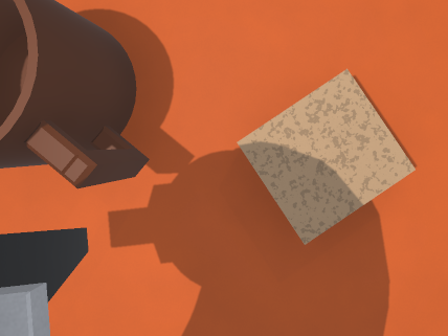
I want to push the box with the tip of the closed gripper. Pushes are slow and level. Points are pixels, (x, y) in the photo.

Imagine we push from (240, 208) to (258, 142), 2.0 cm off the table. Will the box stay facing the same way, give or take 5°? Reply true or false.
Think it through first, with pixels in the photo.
In the photo, it goes mostly up.
The center of mass is at (324, 155).
The push's line passes left of the center of mass.
Pushing up, left of the center of mass, turns it clockwise.
Answer: false
